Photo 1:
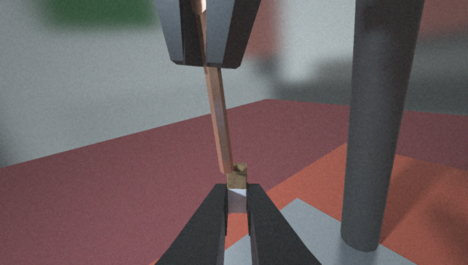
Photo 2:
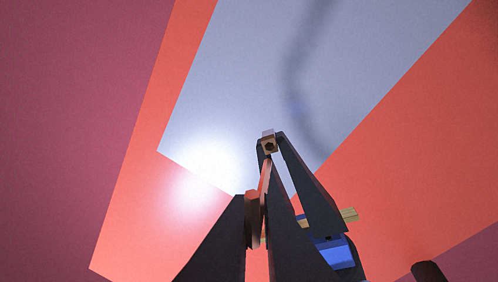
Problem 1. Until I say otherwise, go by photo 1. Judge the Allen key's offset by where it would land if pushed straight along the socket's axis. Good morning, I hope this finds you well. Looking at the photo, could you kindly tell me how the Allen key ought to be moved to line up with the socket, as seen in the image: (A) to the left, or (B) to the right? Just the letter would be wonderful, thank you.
B
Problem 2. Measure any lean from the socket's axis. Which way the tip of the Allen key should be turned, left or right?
It should be turned to the left.
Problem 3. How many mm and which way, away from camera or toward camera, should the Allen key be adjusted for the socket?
9.1 mm away from the camera.
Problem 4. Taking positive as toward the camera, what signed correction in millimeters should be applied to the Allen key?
-9.1 mm
